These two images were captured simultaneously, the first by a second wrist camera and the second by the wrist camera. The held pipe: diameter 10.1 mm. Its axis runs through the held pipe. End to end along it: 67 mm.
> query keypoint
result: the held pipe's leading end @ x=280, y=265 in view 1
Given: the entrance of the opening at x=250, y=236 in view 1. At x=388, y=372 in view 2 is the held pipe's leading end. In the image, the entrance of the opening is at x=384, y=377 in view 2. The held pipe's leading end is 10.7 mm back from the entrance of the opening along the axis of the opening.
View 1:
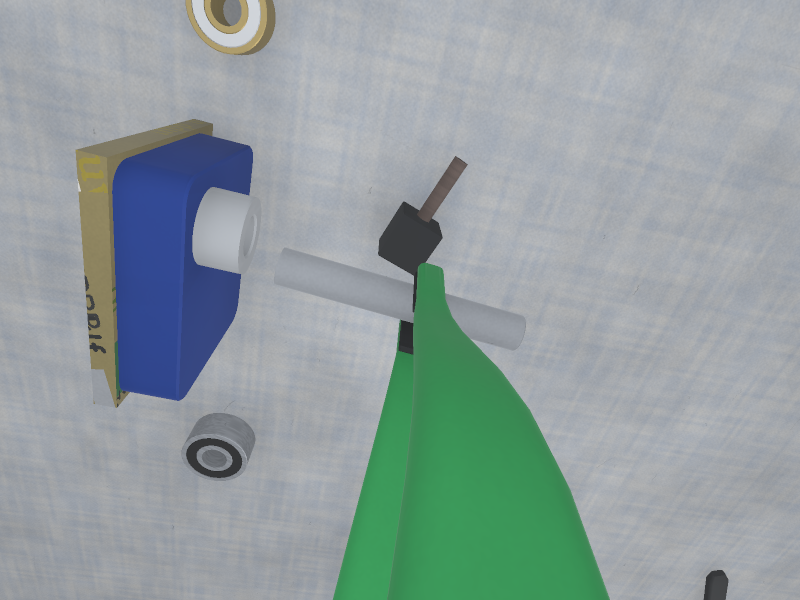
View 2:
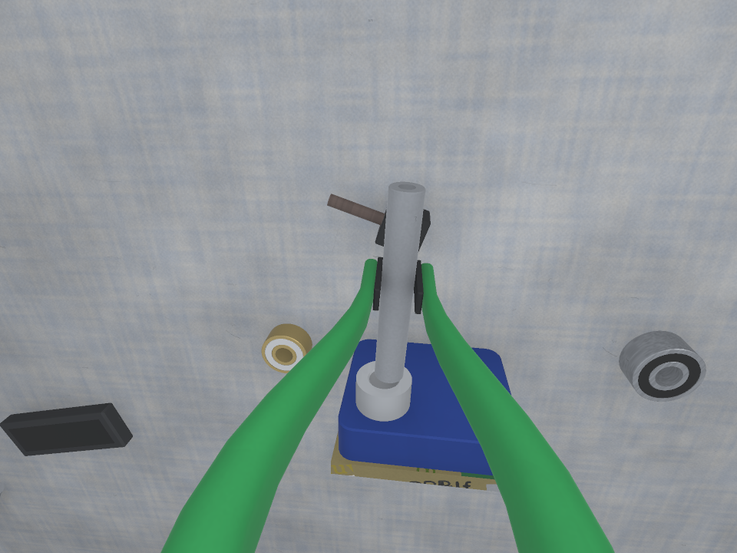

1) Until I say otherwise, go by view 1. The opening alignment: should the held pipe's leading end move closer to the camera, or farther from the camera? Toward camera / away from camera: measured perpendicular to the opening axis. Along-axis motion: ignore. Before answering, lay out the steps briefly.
View 1: tip at x=280, y=265, opening at x=250, y=236
View 2: tip at x=388, y=372, opening at x=384, y=377
Let g be the gap along the axis, d the offset away from view 1's camera, and s the offset downward in view 1
s ≈ 5.9 mm
In view 1 it looks 8.7 mm out along the axis: 0.98 g + 0.21 d = 8.7
In view 2 it looks 1.6 mm across the axis (right is positive): 0.45 d + 0.89 s = 1.6
Solving: g = 10.6 mm, d = -8.1 mm
Answer: Farther

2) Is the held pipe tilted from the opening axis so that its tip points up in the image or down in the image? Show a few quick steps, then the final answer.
Tip at x=280, y=265
50 mm back along its center line: x=460, y=317
If it were straight, that would be at x=461, y=307
The difference has a component of 9.8 px down in the image
At about 3.66 px/mm, that's 9.8 / 3.66 = 2.7 mm
Its tail end leans asin(2.7 / 50) = 3° that way, so its tip points up in the image
Answer: Up

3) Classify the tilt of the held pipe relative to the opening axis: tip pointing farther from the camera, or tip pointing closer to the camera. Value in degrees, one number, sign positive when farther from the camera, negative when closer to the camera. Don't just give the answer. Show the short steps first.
If it were straight, the held pipe would be seen about 82° from end-on
It's seen about 80° from end-on
Its tail end leans 82 - 80 = 2° closer to the camera, so its tip points farther from the camera
Answer: 2

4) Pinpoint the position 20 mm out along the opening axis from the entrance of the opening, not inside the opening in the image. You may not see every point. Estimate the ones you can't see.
x=322, y=253

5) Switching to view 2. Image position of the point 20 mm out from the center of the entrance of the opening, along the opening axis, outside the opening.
x=386, y=334

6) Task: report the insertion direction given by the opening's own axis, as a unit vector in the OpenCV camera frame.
[-0.03, 0.90, 0.44]

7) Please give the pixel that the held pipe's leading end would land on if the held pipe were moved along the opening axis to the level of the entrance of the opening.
x=387, y=396

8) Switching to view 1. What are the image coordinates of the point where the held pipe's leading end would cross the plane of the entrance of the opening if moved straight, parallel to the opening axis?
x=239, y=256
